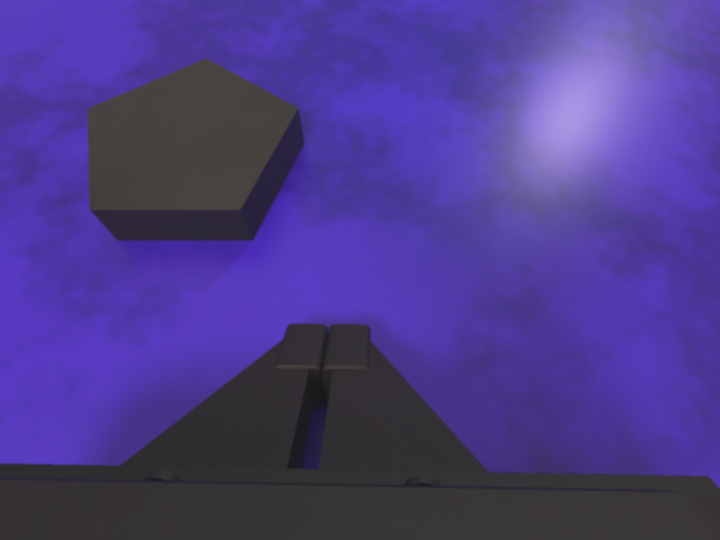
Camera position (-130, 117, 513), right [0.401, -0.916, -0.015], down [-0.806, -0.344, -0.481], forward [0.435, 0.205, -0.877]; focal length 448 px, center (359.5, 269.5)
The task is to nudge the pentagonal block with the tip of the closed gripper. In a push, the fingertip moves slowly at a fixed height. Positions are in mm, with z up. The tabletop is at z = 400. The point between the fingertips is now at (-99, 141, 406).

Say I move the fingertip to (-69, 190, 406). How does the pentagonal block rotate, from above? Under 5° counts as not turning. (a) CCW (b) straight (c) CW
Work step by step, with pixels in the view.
The push goes from (329, 343) to (223, 194).
In the view, it goes mostly up.
The center of mass is at (194, 151).
The push's line passes through the center of mass.
Pushing up, through the center of mass, slides it with almost no turn.
Answer: b
